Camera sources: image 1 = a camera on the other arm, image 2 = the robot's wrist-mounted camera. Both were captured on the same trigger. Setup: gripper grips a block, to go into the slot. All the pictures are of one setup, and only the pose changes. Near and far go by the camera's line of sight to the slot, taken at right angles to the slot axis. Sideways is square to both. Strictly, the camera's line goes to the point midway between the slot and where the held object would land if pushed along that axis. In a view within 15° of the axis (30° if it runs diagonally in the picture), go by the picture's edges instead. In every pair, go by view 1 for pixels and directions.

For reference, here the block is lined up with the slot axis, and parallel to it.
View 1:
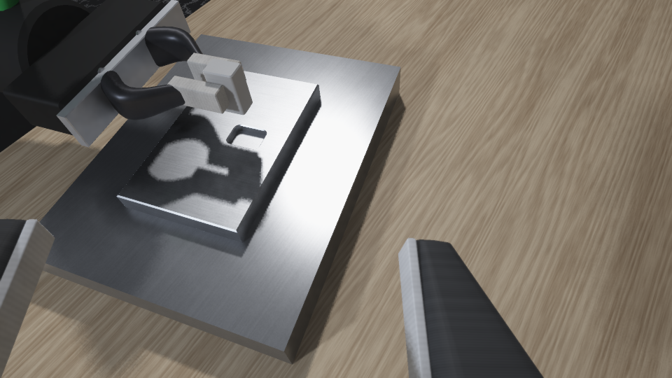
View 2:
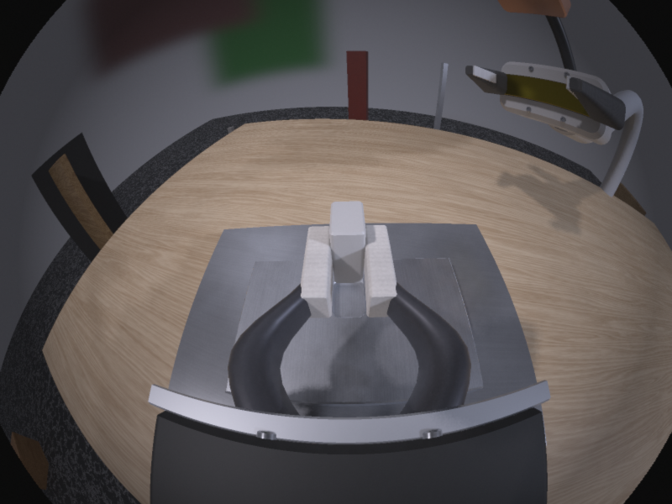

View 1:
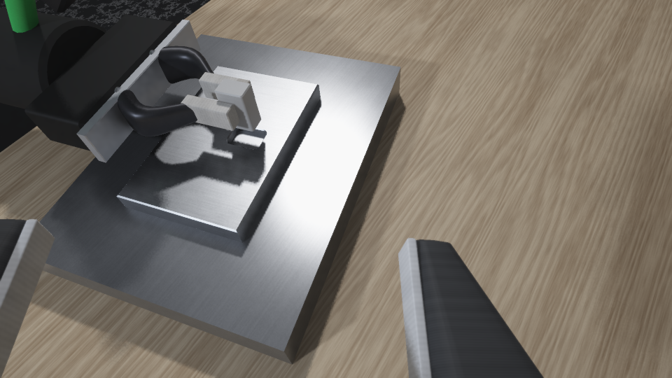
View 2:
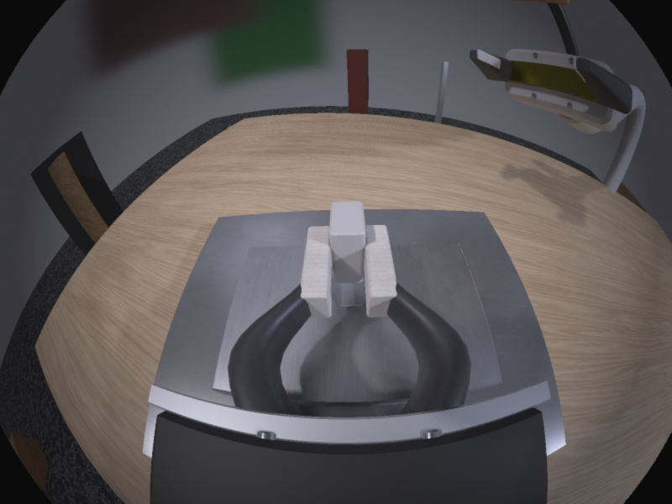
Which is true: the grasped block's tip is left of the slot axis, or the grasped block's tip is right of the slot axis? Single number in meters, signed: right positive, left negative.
0.0018
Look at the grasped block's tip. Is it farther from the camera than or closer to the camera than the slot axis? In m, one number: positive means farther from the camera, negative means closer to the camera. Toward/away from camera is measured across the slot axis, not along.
0.0002
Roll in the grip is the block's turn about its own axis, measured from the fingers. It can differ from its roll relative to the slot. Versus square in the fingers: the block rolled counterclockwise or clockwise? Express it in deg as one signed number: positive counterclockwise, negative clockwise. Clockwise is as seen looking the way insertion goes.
0
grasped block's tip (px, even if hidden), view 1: (244,122)
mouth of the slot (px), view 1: (246,136)
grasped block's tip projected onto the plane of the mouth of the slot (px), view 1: (249,135)
